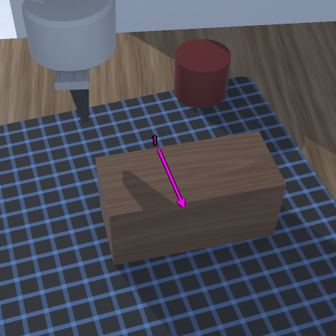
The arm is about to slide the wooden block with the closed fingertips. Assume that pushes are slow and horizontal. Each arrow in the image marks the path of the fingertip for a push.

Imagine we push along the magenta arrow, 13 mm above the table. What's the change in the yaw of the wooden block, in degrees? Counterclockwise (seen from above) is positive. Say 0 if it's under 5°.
0
